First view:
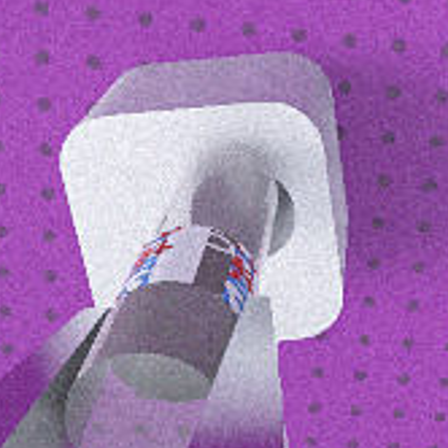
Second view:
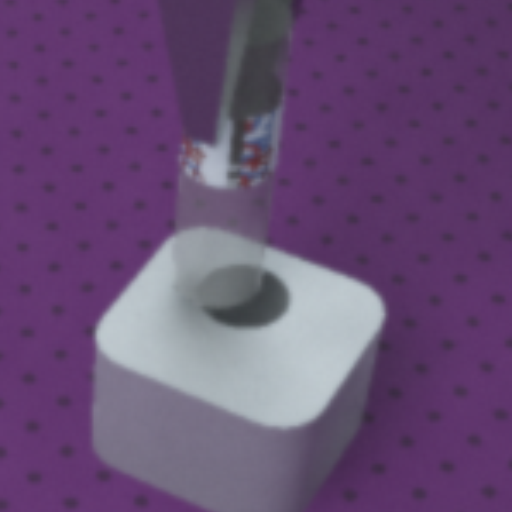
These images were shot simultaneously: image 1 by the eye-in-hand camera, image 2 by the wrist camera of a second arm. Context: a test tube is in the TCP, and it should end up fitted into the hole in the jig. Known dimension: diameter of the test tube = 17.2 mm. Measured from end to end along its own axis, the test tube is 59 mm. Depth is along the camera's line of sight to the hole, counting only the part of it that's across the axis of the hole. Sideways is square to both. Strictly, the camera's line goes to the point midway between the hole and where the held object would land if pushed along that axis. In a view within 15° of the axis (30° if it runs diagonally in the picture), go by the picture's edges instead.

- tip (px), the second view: (215, 281)
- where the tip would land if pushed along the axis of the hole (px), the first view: (229, 187)
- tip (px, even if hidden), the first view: (226, 193)
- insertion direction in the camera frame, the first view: [-0.04, -0.37, 0.93]
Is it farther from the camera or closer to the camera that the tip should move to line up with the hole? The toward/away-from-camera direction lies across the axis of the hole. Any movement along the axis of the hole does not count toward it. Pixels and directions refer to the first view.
farther
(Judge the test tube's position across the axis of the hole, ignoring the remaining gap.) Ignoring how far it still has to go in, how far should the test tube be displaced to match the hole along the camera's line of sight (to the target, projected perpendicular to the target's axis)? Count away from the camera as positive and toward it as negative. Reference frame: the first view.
+4 mm
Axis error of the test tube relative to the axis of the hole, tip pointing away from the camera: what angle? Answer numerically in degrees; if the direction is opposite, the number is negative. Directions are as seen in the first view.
1
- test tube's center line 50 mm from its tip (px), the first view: (164, 370)
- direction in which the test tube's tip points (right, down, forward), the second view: [0.01, 0.68, 0.74]
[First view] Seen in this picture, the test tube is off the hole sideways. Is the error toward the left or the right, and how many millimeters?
Toward the left, 4 mm
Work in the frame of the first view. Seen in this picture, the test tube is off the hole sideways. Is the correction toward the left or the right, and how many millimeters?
Toward the right, 4 mm
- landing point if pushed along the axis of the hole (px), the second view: (214, 290)
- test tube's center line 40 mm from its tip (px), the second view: (233, 110)
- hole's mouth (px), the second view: (243, 296)
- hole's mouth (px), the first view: (243, 215)
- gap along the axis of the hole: 2 mm
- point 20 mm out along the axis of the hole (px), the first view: (224, 274)
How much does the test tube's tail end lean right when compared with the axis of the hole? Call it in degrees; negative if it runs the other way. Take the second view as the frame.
-1
